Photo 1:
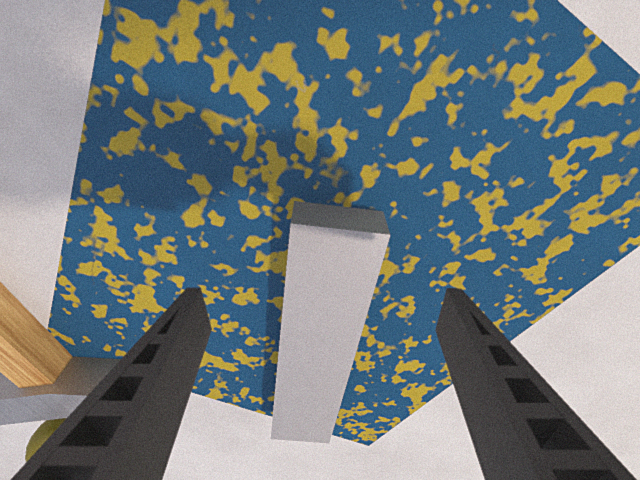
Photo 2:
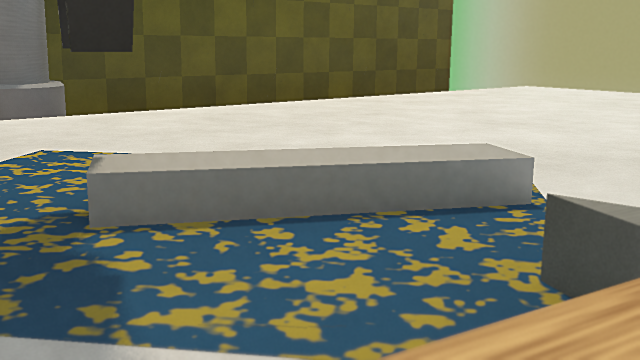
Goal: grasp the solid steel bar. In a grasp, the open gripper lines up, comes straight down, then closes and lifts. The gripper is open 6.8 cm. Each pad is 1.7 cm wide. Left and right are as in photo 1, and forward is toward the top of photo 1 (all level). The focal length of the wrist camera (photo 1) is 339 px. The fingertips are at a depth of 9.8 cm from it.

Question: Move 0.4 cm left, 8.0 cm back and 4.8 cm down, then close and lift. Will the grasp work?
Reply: Yes

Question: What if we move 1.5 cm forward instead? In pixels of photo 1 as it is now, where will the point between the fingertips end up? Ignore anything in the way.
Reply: (323, 269)

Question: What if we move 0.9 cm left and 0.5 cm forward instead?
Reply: (290, 297)
